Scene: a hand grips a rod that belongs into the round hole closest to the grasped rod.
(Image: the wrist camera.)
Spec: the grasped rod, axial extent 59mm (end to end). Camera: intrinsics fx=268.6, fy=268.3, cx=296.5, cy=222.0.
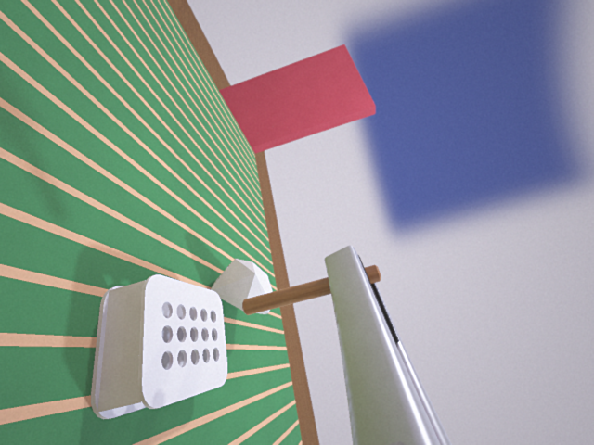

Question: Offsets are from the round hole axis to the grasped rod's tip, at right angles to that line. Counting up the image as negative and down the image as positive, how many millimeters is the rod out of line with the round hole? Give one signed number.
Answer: -3 mm
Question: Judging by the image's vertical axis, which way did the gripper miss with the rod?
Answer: Up
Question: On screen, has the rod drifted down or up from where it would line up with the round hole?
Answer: Up
